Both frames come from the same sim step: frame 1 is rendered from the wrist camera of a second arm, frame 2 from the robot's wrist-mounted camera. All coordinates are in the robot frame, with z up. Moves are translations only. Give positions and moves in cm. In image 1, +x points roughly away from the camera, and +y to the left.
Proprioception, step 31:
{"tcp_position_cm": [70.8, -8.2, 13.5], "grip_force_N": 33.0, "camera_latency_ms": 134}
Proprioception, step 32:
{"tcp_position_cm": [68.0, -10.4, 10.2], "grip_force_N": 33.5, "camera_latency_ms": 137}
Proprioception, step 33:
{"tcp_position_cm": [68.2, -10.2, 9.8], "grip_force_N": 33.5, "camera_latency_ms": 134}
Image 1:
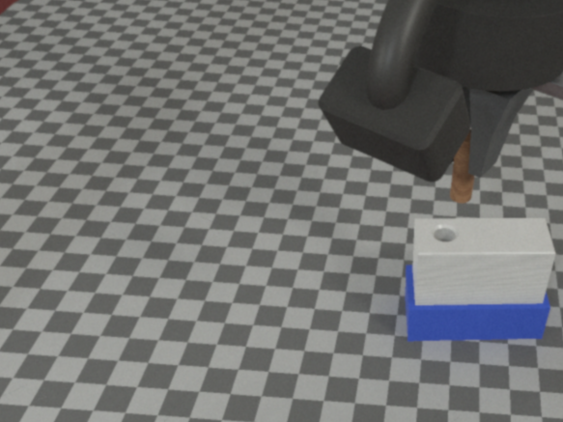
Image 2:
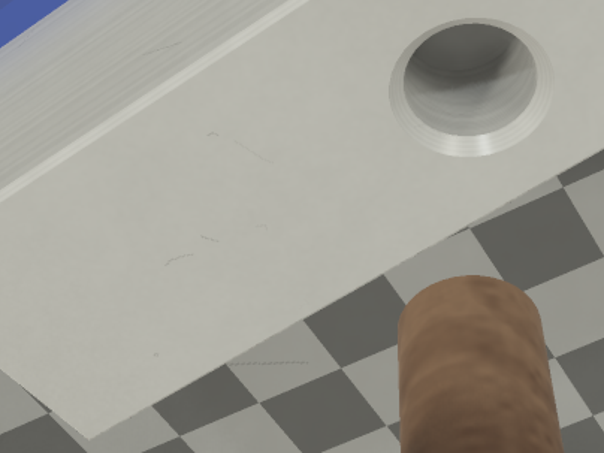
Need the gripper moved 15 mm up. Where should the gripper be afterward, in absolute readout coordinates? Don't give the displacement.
[68.2, -10.2, 11.3]
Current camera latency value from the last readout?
134 ms
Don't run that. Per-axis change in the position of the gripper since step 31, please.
[-2.6, -2.0, -3.7]
